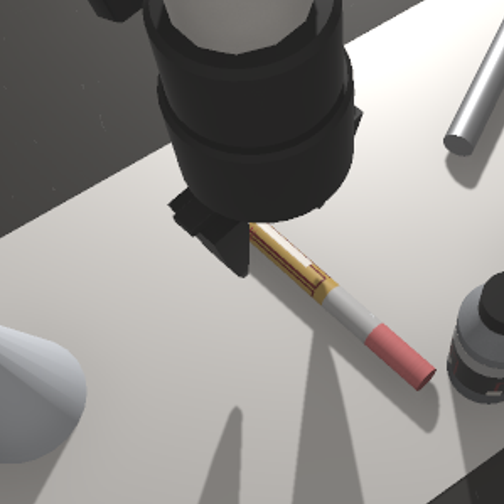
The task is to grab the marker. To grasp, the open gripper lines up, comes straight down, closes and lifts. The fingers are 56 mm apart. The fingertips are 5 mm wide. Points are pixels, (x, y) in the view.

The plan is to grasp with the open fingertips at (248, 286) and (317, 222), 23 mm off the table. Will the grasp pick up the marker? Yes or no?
No
